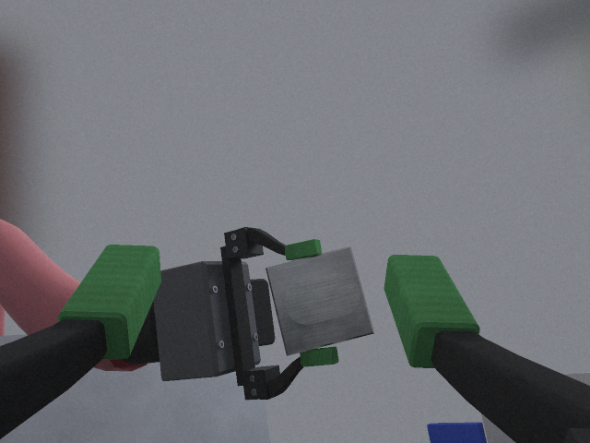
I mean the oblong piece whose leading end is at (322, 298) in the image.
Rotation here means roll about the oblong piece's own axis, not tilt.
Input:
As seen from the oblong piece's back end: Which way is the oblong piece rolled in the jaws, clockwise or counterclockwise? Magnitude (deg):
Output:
clockwise, 6°
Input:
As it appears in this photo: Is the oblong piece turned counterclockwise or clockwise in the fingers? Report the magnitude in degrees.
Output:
counterclockwise, 6°
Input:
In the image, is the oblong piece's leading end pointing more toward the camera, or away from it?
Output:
toward
